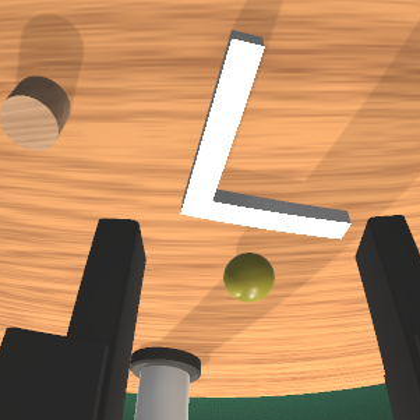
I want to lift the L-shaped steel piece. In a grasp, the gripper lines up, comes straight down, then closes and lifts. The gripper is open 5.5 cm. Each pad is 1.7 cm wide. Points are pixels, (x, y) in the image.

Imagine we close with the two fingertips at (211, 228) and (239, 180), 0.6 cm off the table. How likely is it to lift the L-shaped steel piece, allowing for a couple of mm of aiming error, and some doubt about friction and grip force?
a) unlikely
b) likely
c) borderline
c
